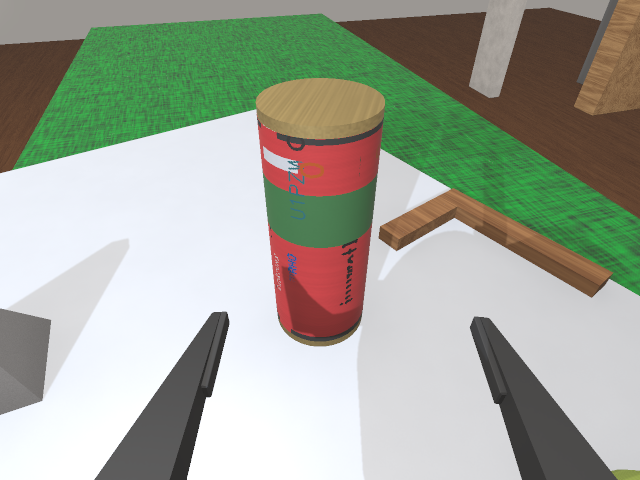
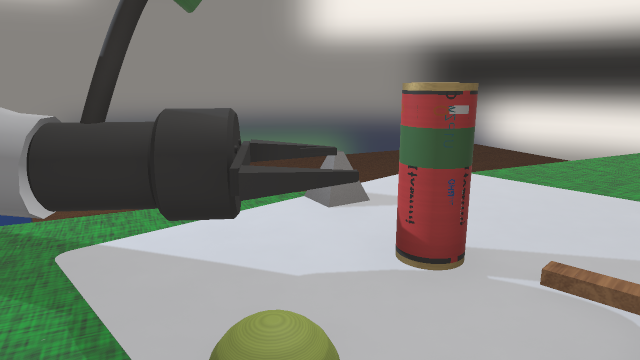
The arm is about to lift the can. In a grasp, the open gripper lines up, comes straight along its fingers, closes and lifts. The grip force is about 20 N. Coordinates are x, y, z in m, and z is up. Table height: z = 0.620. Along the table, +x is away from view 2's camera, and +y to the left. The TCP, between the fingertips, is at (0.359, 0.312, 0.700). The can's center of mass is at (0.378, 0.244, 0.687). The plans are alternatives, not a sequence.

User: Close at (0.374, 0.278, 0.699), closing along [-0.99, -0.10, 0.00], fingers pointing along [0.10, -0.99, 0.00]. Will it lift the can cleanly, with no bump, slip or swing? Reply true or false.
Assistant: false

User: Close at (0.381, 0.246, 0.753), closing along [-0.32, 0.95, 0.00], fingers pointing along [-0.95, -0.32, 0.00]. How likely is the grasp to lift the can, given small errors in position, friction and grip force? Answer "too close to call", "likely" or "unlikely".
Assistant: likely

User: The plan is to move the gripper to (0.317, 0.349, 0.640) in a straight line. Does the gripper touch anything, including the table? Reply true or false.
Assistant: true

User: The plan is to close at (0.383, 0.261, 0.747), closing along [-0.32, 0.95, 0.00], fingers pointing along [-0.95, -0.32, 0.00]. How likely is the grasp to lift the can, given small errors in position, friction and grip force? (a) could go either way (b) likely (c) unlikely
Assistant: a

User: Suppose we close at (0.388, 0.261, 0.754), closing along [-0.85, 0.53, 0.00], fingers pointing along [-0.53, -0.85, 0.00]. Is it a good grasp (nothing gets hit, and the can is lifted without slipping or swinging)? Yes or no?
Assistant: No

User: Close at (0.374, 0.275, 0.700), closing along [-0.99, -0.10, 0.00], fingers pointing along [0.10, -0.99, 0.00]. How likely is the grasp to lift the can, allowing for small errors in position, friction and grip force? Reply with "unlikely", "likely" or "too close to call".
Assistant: unlikely
